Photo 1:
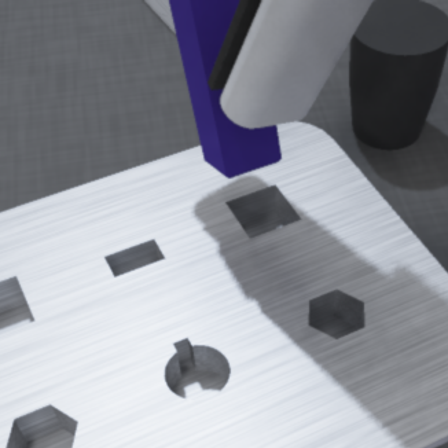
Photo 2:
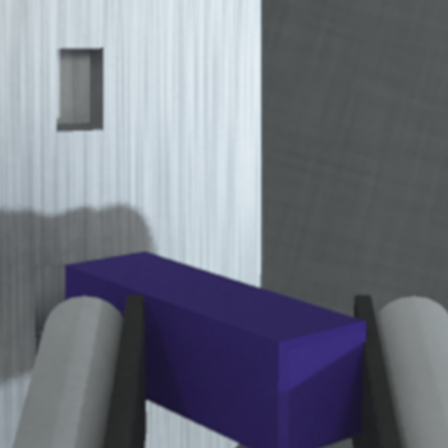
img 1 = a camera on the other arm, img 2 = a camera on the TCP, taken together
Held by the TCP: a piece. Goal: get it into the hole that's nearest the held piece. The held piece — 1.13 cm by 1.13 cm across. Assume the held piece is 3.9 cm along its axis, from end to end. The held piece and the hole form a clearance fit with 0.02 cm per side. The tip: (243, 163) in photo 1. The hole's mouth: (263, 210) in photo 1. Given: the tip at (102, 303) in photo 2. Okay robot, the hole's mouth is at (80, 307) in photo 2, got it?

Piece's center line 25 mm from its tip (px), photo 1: (216, 22)
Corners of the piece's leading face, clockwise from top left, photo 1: (209, 164), (255, 148), (277, 162), (229, 178)
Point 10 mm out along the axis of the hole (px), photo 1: (262, 173)
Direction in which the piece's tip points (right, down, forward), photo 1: [0.16, 0.80, 0.59]
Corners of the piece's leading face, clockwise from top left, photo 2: (66, 268), (137, 256), (136, 337), (66, 353)
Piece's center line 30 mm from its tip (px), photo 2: (267, 368)
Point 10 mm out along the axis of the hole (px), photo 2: (97, 328)
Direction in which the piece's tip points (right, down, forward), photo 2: [-0.63, -0.04, 0.77]
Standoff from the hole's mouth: 14.3 mm
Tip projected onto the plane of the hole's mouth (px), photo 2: (78, 276)
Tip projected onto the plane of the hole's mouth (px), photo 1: (245, 218)
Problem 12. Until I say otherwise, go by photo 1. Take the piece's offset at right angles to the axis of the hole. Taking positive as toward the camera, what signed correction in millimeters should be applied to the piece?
-2.0 mm
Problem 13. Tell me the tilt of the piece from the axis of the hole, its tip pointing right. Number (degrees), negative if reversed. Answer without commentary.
8
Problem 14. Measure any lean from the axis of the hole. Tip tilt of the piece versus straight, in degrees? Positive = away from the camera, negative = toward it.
-20°
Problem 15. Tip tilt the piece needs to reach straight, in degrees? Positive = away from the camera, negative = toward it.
+20°
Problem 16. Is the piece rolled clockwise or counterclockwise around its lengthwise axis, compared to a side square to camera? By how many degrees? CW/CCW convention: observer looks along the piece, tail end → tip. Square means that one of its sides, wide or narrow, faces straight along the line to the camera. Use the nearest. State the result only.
Counterclockwise, 20°
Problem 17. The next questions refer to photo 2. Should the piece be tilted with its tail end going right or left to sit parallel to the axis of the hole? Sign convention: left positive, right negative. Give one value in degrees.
21
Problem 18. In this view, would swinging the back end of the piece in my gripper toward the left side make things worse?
No
